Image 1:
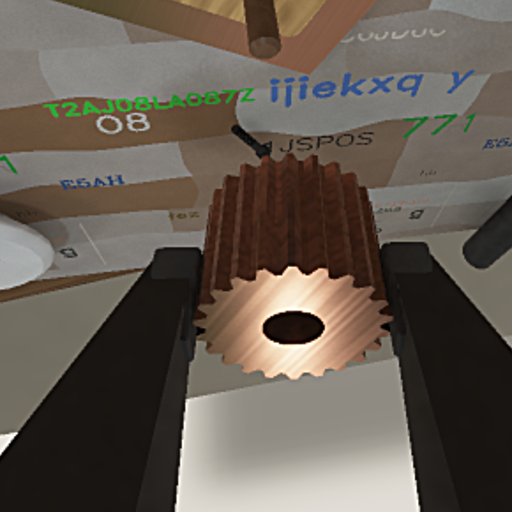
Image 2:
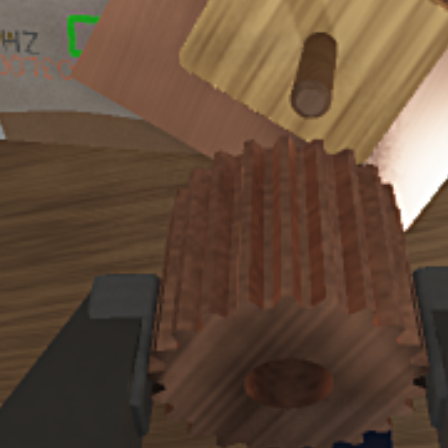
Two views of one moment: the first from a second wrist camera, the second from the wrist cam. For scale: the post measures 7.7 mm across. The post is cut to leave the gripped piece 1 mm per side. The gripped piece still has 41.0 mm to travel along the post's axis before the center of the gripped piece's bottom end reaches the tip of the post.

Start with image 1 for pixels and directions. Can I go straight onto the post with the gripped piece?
Not yet. Swing the gripped piece's back end 5° right and 17° away from the camera, pivoting on its leading end. Then push it straight on.

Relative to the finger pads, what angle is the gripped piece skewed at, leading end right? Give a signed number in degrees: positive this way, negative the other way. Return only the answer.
0
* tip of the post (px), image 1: (265, 52)
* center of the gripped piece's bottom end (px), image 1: (290, 213)
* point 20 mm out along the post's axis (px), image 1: (275, 122)
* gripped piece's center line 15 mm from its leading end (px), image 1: (292, 283)
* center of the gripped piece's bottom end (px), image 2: (285, 222)
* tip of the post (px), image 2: (310, 102)
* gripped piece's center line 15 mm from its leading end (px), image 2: (287, 320)
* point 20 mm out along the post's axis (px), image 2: (301, 150)
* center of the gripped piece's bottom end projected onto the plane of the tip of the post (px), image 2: (308, 103)
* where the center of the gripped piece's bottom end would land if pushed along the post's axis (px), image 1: (267, 50)

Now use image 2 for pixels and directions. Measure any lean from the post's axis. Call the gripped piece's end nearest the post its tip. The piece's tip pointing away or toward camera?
toward
